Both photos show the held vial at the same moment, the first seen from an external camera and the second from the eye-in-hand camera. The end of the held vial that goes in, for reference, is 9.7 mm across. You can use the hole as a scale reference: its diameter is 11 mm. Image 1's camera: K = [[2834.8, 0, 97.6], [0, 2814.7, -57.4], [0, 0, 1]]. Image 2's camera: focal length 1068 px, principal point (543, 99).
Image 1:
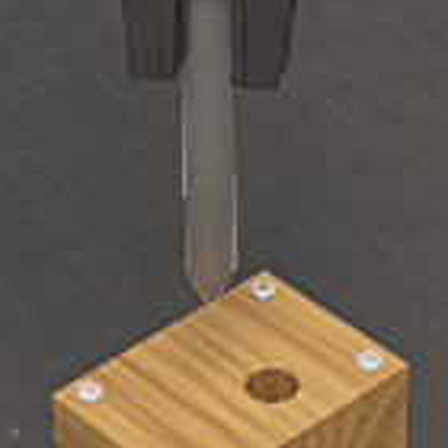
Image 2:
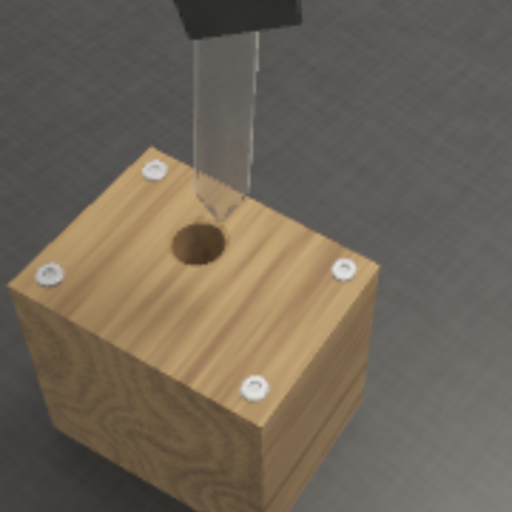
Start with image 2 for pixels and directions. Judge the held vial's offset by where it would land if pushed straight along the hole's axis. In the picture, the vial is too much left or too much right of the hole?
Too much right
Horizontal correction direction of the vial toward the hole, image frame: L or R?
L
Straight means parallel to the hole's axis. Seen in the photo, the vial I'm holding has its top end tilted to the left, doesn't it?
No
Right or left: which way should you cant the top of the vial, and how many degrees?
Left, 3 degrees
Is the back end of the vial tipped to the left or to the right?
right
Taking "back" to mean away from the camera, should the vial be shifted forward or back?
back
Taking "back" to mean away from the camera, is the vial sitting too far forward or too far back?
too far forward
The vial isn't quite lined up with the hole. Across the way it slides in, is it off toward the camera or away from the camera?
toward
